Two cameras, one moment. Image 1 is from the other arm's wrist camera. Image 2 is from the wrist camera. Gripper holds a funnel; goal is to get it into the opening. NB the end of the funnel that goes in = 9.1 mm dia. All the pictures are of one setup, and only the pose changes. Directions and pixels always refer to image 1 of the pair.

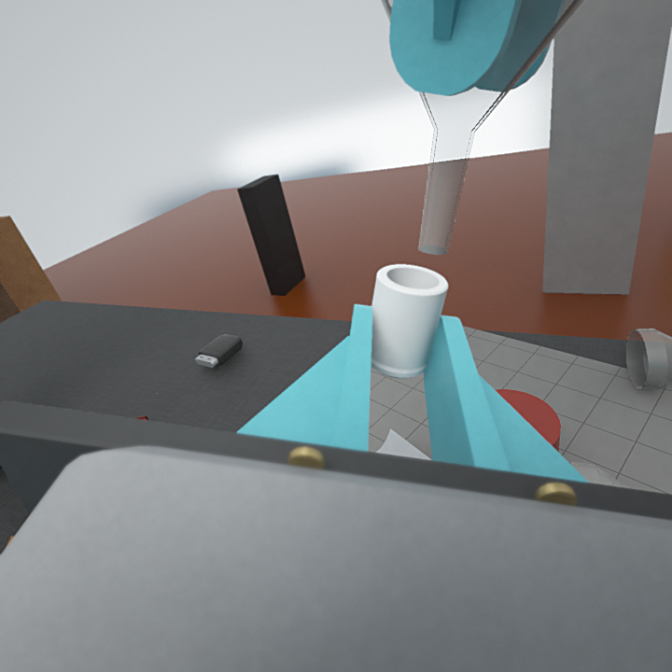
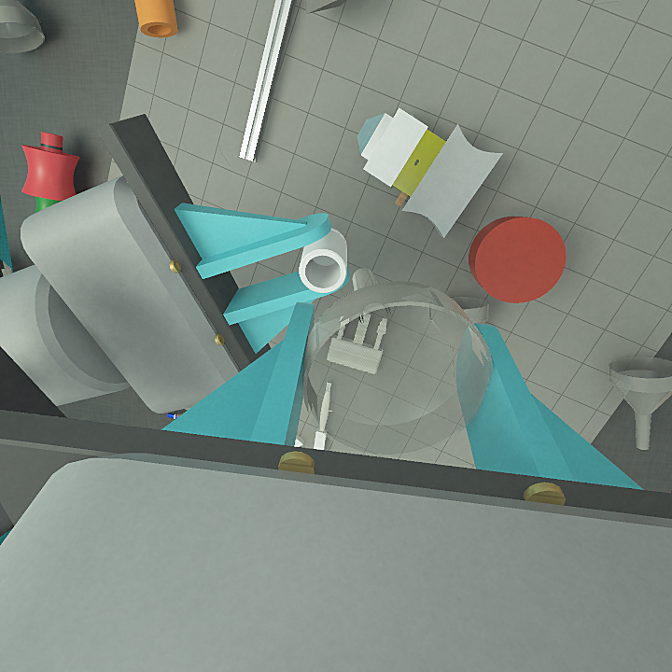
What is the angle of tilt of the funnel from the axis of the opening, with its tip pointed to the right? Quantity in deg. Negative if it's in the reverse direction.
3

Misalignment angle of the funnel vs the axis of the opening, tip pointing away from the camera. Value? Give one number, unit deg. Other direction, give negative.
-6

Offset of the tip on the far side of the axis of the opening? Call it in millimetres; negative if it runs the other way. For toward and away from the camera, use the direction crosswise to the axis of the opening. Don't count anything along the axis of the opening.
13.4

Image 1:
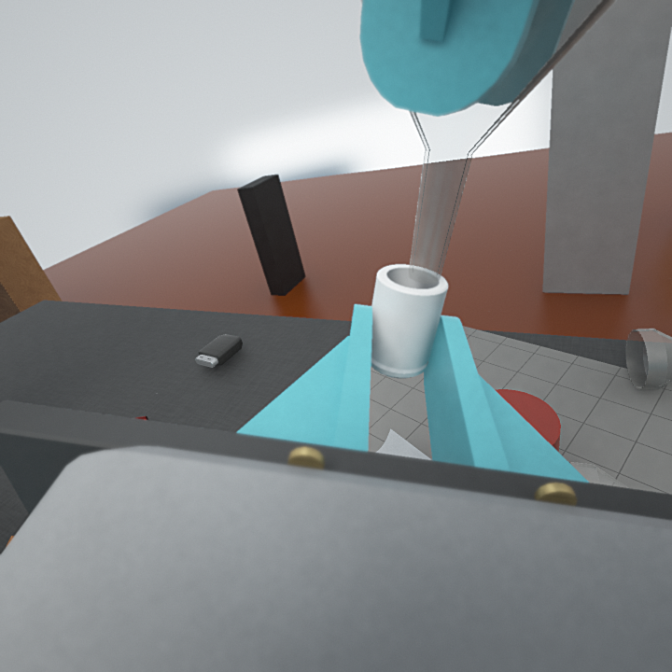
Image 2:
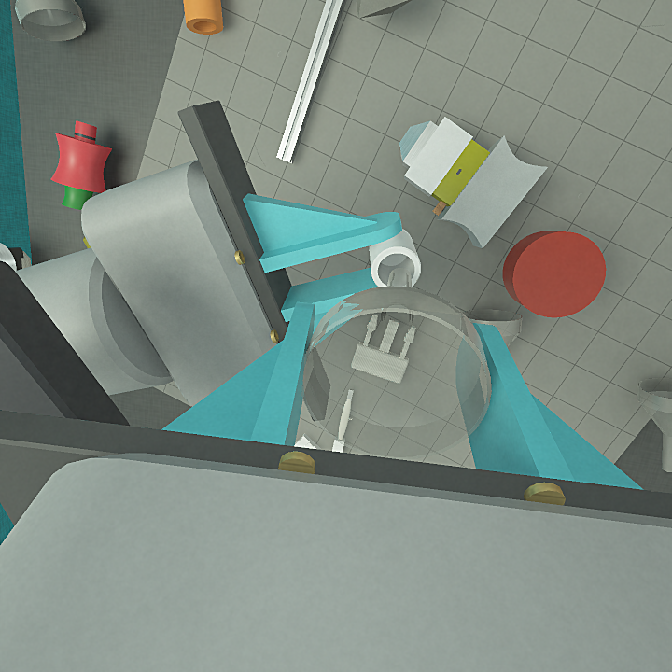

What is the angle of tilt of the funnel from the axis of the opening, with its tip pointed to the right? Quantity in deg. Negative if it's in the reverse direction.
2

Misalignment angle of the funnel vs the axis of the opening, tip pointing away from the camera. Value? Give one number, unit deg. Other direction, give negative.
7

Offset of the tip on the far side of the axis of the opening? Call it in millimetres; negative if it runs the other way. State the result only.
1.1

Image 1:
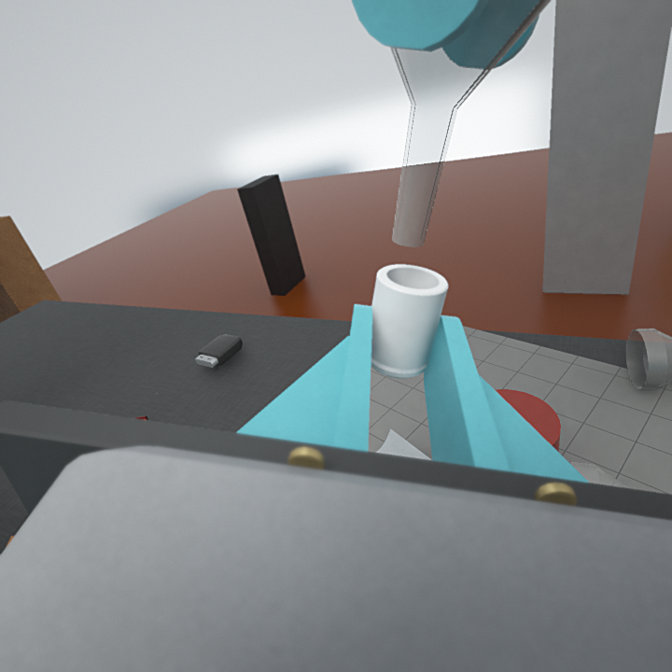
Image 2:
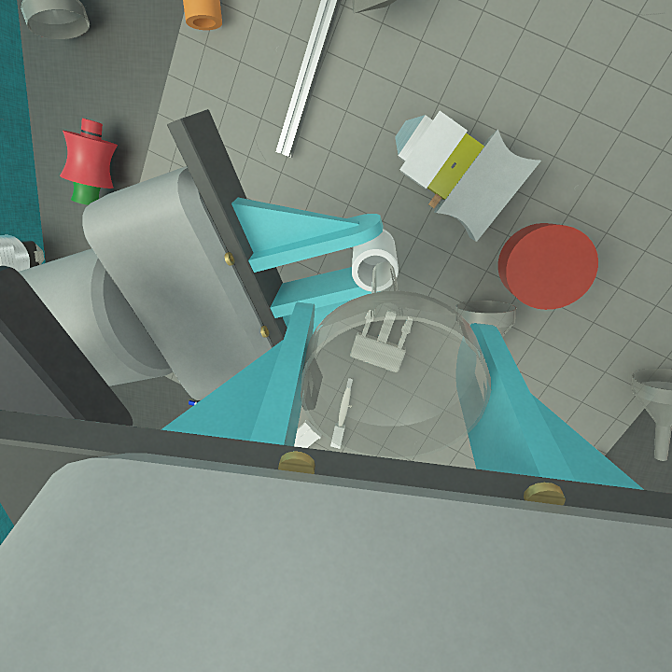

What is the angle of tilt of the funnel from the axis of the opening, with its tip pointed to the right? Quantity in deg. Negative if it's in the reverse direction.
0

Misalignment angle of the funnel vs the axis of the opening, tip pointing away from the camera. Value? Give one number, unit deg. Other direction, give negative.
0

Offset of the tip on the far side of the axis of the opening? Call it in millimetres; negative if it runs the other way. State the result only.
3.1

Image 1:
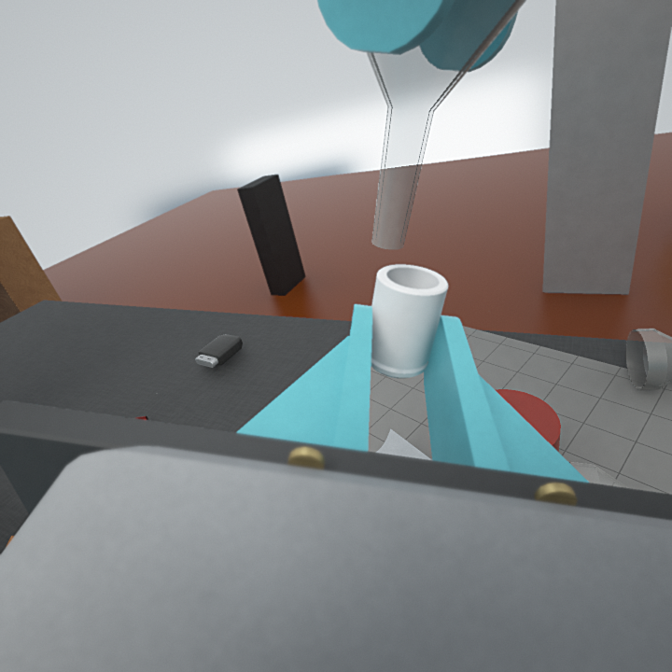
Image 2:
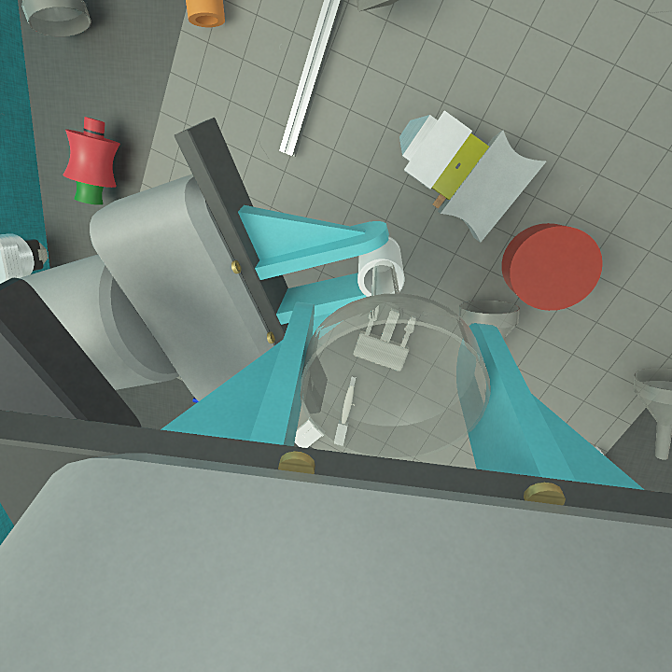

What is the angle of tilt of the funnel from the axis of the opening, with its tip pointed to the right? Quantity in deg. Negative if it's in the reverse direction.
0

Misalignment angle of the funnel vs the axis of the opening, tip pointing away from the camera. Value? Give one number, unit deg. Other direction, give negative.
0

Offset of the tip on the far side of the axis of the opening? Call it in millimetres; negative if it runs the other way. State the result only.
1.8

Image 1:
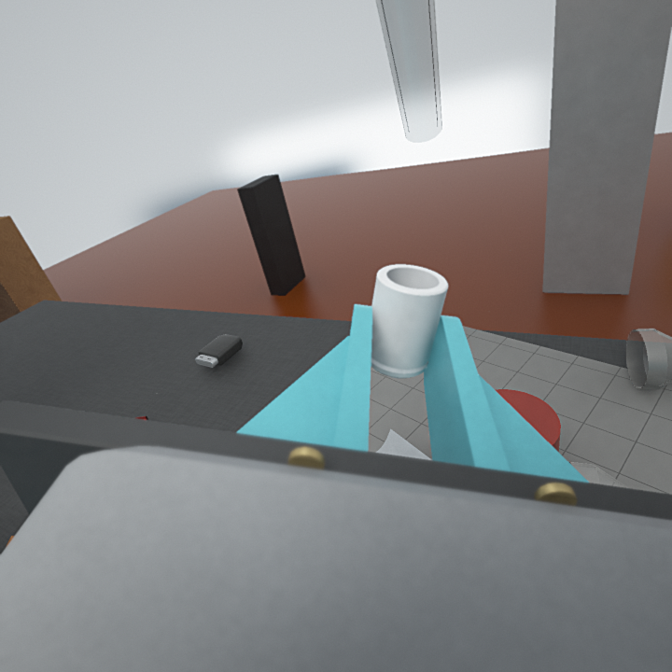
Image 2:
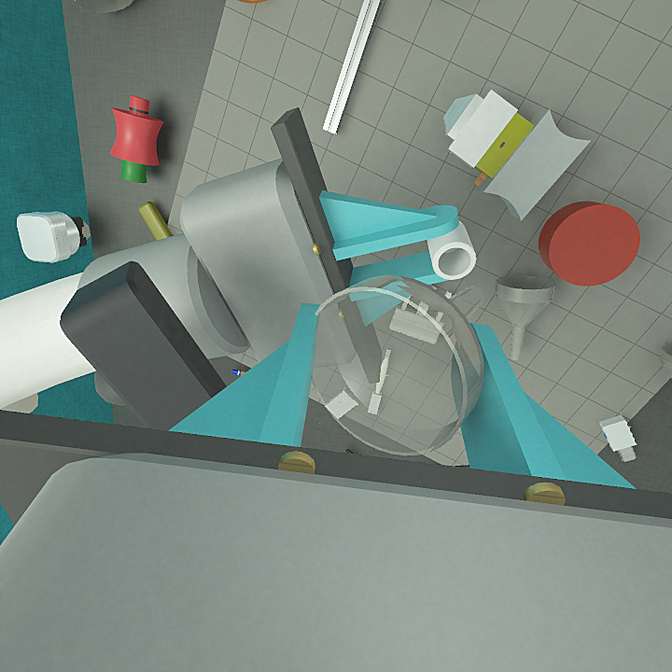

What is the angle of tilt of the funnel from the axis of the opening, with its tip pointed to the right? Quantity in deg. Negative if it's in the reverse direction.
16

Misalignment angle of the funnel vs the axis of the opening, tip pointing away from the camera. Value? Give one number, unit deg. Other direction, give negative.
30

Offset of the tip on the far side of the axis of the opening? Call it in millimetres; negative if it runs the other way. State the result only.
1.5

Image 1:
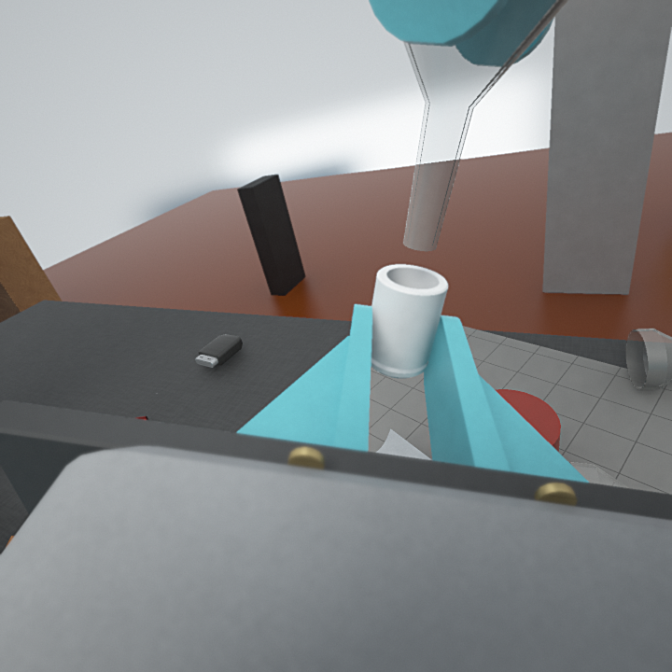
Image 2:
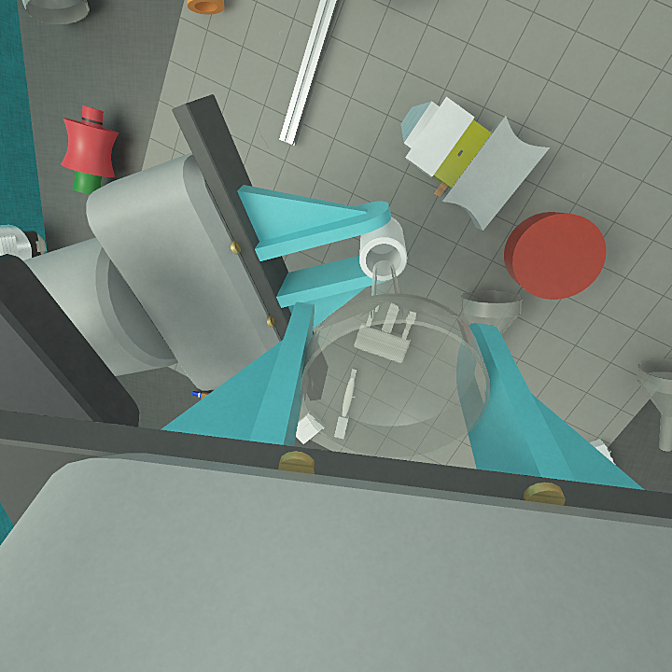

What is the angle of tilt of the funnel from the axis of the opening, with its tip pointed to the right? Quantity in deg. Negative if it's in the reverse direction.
0

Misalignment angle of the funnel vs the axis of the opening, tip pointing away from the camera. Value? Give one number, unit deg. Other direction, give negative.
0

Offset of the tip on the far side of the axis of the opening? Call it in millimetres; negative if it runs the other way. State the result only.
0.0
